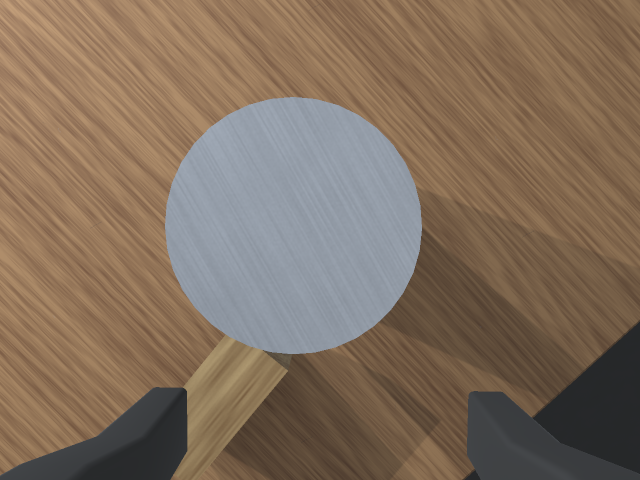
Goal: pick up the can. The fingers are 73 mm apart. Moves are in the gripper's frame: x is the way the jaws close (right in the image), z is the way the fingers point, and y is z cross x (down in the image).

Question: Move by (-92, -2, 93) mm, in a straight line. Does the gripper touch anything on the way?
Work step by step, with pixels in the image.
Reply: Path of the gripper's tip: (326, 423) to (122, 326)
Height above the table: 123 mm to 30 mm
After 118 mm, a finger hits the block at (219, 351).
Answer: Yes

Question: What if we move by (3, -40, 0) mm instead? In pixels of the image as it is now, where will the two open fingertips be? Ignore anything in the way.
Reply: (199, 267) and (485, 270)

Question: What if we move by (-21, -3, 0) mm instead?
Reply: (107, 409) and (386, 412)
